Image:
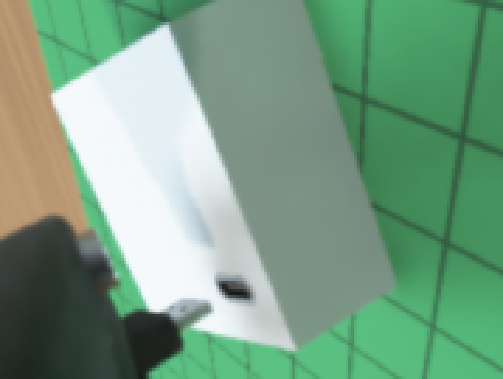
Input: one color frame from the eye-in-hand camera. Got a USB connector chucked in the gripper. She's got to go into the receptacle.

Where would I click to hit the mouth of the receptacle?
x=234, y=289
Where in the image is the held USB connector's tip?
x=198, y=304
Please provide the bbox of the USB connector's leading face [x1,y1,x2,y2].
[182, 296, 214, 313]
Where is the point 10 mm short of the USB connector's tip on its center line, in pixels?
x=144, y=338
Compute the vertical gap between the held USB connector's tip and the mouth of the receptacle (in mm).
5
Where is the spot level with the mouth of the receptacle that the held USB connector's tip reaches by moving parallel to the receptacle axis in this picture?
x=224, y=288
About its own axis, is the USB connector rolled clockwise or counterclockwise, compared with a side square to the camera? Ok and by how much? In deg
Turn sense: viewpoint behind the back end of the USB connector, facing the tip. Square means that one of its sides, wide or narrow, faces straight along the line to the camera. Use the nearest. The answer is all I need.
19.4 degrees clockwise
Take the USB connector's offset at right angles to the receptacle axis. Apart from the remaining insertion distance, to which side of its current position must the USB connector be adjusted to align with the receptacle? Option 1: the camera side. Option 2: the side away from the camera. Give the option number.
1
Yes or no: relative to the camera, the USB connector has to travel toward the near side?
Yes
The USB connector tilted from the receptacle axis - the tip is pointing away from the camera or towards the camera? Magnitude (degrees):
3.2 degrees away
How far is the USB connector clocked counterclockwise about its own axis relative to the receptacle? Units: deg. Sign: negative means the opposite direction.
-0.8
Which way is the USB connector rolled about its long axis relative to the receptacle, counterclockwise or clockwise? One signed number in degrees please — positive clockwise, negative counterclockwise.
+0.8
